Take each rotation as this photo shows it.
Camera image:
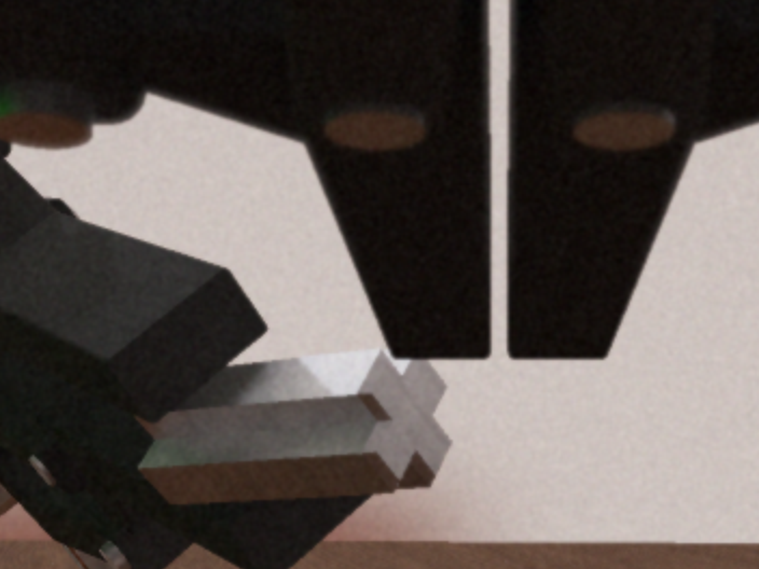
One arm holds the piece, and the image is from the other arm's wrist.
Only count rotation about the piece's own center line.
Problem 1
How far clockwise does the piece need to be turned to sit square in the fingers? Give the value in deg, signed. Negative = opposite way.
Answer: 8
